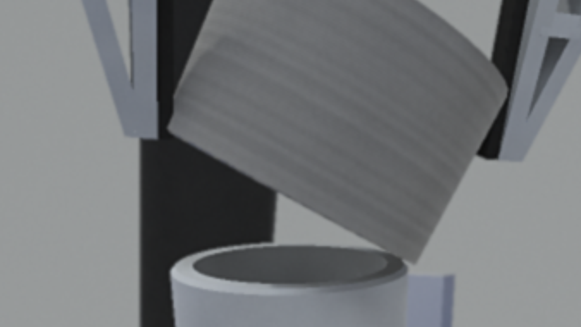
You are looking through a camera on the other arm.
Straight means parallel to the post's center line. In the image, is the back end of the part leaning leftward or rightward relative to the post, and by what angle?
Rightward, 28°

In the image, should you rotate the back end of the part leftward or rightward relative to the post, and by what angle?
Leftward, 28°

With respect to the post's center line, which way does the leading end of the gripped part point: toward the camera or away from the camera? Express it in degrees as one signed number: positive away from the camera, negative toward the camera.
-6

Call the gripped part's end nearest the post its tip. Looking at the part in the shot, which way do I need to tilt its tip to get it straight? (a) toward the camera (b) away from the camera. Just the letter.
b

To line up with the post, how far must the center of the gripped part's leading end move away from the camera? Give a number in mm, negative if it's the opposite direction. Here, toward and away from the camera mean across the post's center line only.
3.8

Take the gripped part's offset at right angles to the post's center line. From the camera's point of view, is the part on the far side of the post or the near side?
The near side
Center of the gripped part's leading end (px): (292, 198)
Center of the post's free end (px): (290, 262)
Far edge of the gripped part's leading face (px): (287, 194)
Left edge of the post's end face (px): (176, 264)
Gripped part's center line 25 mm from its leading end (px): (364, 48)
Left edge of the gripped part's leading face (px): (163, 128)
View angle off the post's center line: 79°
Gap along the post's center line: 11.1 mm
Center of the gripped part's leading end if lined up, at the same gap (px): (288, 196)
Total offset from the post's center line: 3.8 mm
